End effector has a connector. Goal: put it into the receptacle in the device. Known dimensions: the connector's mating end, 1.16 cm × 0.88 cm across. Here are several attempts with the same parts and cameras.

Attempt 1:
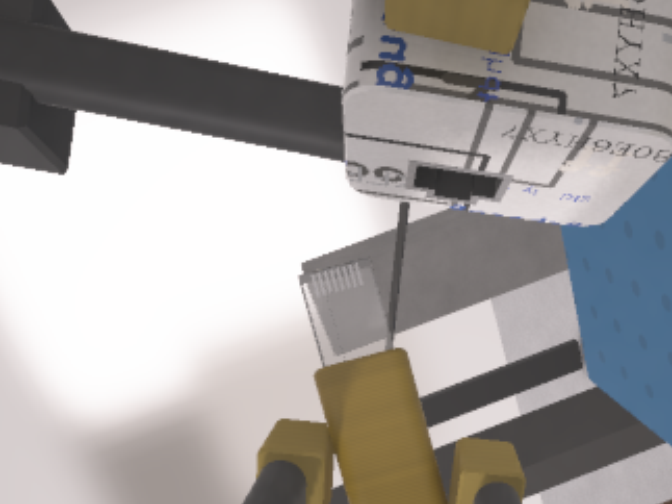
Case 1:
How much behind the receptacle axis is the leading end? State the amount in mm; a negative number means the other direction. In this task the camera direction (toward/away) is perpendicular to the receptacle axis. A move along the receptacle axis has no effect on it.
+13.6
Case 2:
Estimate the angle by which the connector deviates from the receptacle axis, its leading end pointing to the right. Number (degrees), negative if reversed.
-21
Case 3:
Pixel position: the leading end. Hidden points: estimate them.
[335, 270]
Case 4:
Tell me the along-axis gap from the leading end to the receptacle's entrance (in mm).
10.9

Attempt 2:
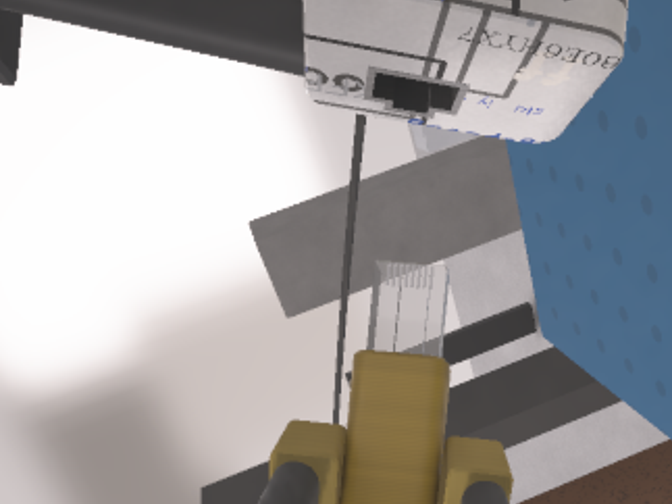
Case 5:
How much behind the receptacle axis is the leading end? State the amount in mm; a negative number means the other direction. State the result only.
+10.1
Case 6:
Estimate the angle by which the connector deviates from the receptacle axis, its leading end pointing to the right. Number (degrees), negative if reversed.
+1
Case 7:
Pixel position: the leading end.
[413, 268]
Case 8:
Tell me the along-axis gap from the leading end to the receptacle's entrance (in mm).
22.8

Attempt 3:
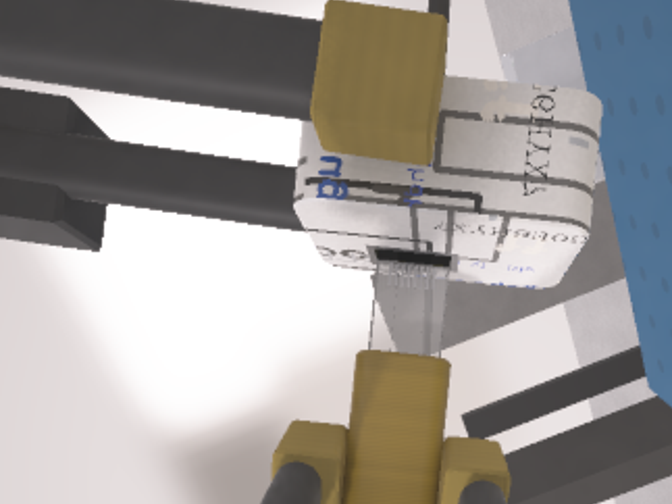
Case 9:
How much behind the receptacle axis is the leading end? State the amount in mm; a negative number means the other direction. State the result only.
+1.9
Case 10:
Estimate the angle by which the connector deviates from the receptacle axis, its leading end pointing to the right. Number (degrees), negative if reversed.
0
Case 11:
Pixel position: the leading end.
[413, 268]
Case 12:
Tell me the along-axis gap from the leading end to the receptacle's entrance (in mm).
0.9

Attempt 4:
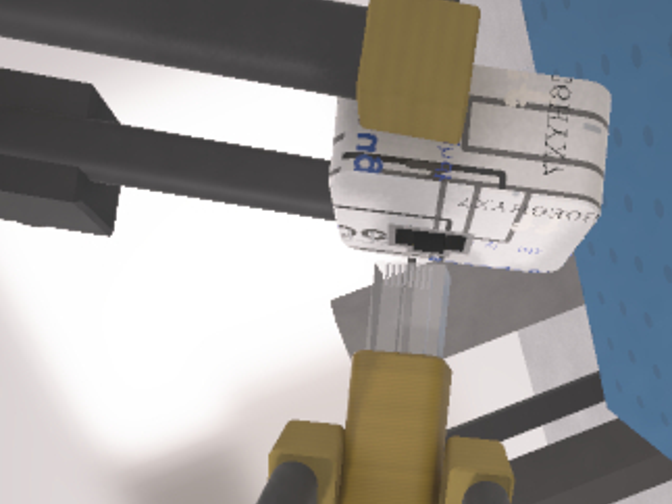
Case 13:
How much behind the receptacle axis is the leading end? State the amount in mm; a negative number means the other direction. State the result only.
-5.1
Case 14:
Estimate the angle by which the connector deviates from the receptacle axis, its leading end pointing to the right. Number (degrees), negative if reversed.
0
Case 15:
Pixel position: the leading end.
[413, 268]
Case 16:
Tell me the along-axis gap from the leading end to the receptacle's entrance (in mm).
7.0

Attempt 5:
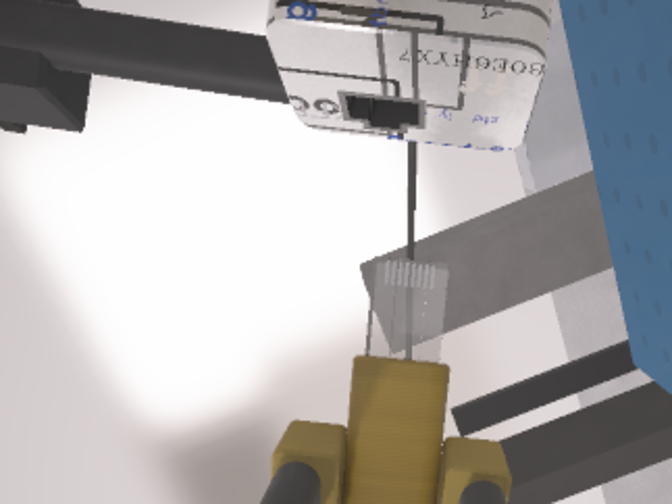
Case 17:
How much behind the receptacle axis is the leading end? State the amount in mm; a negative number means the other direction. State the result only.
-9.0
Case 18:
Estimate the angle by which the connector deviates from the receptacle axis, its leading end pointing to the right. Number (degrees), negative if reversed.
-1
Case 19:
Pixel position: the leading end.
[412, 263]
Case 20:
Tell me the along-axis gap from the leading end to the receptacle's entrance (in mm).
27.4

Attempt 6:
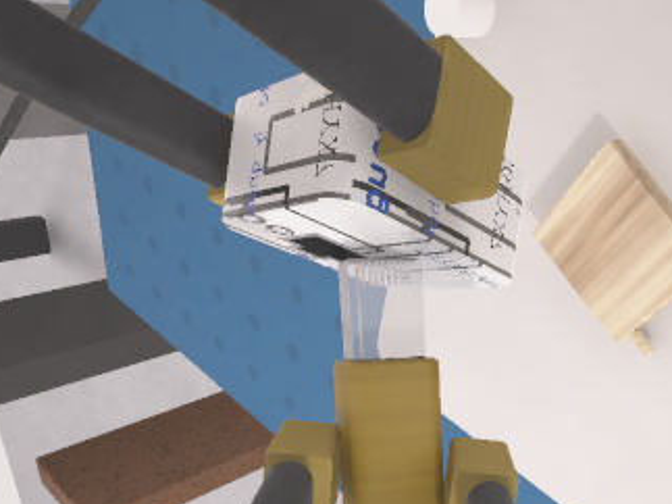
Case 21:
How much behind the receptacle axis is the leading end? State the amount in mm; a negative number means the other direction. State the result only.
-5.6
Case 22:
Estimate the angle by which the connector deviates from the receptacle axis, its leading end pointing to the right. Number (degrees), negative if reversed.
-12
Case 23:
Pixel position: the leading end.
[379, 261]
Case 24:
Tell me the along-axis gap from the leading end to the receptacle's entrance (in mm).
1.8

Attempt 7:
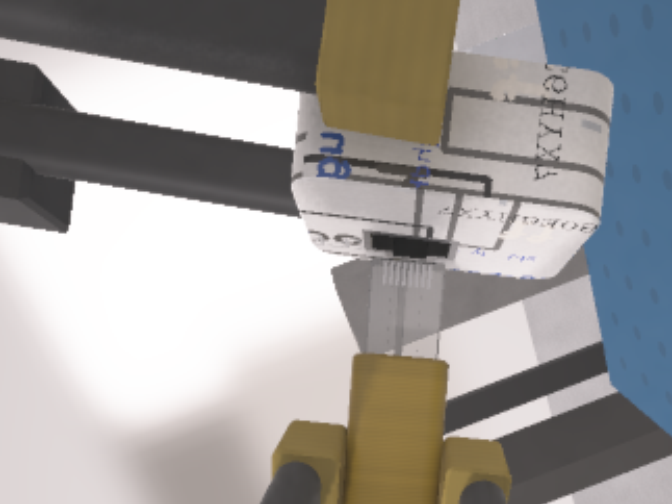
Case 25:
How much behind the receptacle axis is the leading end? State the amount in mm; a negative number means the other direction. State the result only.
+3.9
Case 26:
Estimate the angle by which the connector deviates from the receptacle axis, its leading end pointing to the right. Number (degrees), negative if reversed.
-1
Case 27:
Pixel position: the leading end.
[408, 264]
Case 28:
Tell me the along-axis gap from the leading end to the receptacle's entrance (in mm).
1.8

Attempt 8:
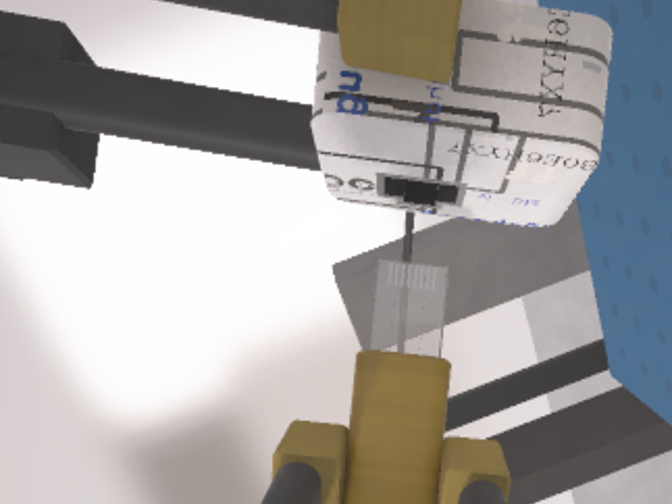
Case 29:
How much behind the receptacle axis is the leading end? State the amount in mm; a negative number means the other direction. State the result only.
0.0
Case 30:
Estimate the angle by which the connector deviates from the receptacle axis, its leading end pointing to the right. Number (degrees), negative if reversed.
0
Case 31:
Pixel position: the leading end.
[413, 268]
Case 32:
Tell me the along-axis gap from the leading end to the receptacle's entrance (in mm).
12.7
